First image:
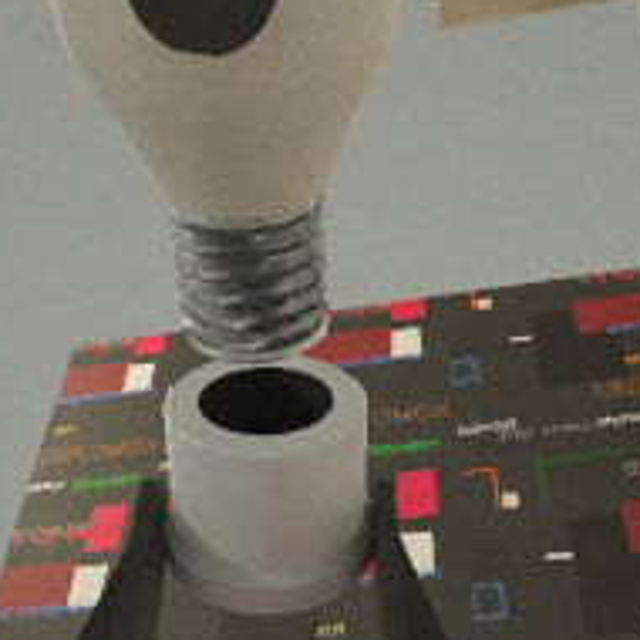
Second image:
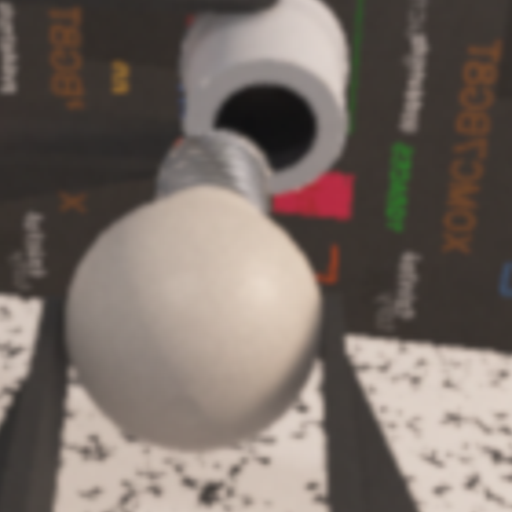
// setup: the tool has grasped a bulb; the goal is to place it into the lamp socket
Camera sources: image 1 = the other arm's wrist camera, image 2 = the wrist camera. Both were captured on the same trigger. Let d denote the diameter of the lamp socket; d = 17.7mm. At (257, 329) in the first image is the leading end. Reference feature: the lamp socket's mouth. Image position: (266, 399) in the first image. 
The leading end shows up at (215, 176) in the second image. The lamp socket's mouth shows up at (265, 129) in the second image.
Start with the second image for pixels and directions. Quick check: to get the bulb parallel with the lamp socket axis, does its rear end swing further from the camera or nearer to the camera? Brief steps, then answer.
If it were straight, the bulb would be seen about 34° from end-on
It's seen about 31° from end-on
Its rear end leans 34 - 31 = 3° nearer to the camera, so its leading end points further from the camera
=> Further

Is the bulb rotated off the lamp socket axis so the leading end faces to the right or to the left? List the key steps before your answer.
Leading end at (215, 176)
50 mm back along its center line: (185, 393)
If it were straight, that would be at (206, 407)
The difference has a component of 21.1 px to the left
At about 8.36 px/mm, that's 21.1 / 8.36 = 2.5 mm
Its rear end leans asin(2.5 / 50) = 3° that way, so its leading end points to the right
=> Right
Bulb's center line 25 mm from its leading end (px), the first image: (238, 111)
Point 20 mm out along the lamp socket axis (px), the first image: (261, 253)
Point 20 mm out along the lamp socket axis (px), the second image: (267, 199)
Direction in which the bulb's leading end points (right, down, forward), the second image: [0.03, -0.61, 0.79]
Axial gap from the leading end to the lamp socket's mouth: 13.9 mm
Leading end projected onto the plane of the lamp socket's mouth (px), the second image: (217, 129)
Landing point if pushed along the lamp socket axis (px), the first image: (261, 431)
